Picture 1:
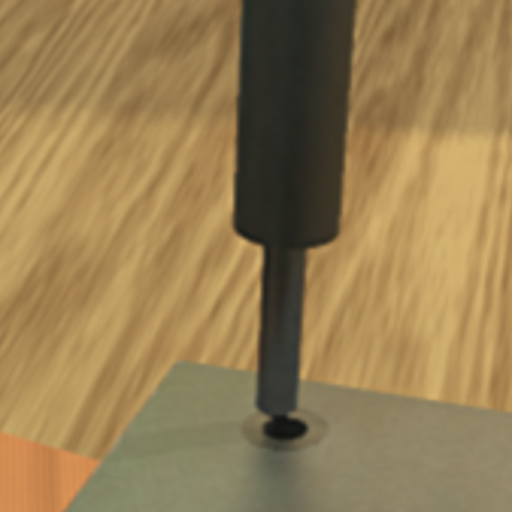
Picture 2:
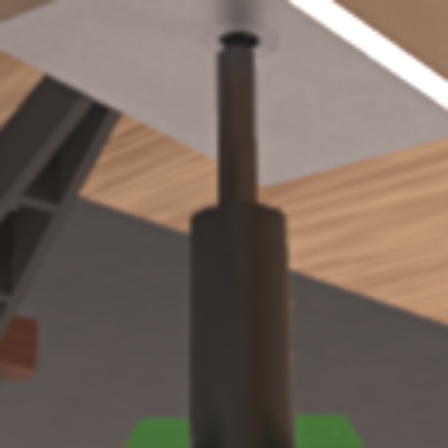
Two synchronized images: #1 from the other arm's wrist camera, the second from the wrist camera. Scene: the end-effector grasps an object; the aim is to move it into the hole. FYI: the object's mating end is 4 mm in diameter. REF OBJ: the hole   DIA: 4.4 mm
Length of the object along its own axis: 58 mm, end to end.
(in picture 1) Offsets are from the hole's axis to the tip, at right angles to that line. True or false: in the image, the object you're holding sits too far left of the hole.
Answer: True
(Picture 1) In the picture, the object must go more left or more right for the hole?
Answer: More right
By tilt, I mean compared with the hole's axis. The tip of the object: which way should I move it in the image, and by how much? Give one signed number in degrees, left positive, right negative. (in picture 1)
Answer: -3°
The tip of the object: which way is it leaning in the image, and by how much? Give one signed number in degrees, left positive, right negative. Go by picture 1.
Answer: 3°
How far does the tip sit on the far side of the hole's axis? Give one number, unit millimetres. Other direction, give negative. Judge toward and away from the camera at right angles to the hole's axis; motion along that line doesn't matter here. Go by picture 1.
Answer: +0.6
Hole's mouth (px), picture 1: (284, 429)
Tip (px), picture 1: (276, 410)
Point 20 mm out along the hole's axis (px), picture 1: (285, 227)
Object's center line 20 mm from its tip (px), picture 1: (287, 205)
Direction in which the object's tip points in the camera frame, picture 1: [-0.06, 0.82, 0.57]
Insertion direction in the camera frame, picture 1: [-0.01, 0.81, 0.59]
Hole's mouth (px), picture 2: (239, 40)
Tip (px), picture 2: (235, 50)
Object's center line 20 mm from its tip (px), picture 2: (238, 239)
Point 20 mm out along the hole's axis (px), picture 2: (232, 226)
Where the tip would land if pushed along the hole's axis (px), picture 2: (236, 36)
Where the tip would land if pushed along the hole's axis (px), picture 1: (276, 425)
